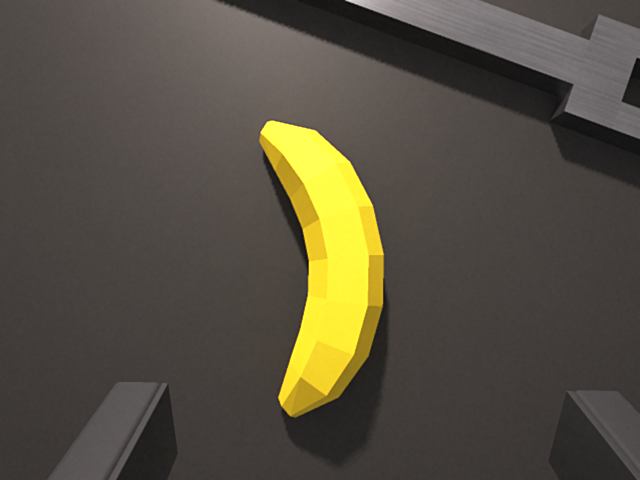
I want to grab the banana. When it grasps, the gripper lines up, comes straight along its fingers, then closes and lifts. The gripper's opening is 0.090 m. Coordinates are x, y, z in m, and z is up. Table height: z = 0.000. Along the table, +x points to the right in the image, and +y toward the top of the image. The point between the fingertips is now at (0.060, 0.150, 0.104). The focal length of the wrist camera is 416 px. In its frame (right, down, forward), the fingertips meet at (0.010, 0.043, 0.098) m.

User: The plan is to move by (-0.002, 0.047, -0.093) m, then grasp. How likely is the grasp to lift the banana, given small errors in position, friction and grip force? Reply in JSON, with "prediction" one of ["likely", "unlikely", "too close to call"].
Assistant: {"prediction": "likely"}

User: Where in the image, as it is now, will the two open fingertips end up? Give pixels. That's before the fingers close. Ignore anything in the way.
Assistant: (243, 247) and (436, 250)
